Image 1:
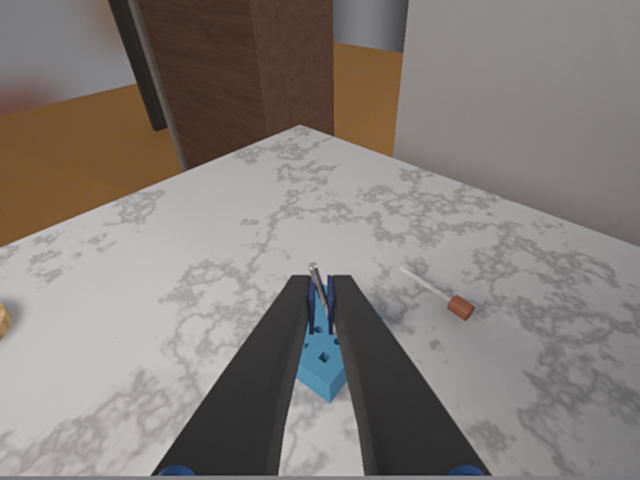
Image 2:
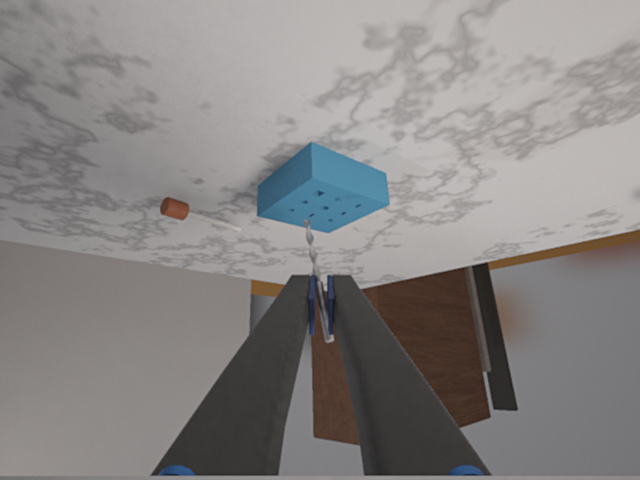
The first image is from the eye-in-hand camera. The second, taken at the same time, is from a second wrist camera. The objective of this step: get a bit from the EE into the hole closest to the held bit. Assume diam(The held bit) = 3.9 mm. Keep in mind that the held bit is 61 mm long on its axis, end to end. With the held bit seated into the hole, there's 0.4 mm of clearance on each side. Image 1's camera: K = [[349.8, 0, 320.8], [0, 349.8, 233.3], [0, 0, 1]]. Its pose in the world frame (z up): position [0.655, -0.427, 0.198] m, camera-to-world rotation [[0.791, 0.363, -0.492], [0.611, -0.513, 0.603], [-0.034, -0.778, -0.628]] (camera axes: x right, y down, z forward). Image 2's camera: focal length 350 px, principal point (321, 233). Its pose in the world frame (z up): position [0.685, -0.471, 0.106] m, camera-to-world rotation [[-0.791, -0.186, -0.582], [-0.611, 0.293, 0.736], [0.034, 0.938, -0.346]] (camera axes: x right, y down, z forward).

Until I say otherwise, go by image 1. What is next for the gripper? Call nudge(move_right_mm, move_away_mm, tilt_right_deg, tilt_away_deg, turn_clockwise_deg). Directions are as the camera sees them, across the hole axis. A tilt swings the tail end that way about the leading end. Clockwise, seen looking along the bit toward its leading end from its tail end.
nudge(1.3, 3.5, 8, 8, 0)
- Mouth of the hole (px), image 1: (337, 341)
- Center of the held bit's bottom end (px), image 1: (335, 334)
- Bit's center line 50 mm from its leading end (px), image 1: (317, 280)
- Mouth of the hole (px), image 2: (303, 202)
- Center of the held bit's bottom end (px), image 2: (306, 220)
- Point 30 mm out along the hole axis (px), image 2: (304, 256)
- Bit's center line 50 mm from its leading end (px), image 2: (324, 315)
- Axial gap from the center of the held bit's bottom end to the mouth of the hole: 12.0 mm
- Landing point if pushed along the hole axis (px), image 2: (306, 199)
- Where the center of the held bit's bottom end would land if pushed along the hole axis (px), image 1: (335, 346)
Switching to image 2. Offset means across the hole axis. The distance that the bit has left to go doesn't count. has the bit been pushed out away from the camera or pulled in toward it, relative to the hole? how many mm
pulled in toward the camera, 3.5 mm
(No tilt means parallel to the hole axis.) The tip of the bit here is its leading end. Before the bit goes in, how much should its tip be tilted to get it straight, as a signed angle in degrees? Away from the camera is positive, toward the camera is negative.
-8°
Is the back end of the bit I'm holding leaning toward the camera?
Yes.
